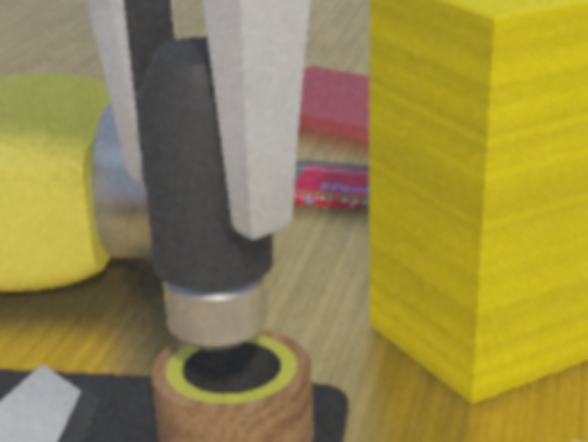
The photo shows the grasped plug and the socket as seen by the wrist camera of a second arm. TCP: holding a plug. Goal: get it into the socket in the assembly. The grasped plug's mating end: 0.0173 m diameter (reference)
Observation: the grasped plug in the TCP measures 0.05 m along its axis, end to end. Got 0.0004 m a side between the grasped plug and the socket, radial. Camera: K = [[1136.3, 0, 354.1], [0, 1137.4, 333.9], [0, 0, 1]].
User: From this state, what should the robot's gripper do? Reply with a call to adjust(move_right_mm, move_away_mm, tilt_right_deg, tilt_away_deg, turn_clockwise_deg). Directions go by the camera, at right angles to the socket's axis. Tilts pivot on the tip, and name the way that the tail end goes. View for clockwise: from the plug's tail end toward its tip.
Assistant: adjust(2.0, 1.2, -1, 2, 0)
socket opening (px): (231, 367)
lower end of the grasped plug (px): (218, 331)
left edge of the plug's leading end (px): (183, 333)
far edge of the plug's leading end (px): (217, 313)
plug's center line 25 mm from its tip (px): (209, 202)
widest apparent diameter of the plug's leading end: 69 px
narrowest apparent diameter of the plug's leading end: 36 px
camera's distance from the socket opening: 20.6 cm
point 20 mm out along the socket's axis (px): (224, 268)
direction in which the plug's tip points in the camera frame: [-0.01, 0.85, 0.53]
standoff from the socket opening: 0.008 m
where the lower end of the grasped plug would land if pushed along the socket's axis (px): (221, 371)
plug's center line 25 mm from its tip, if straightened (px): (208, 200)
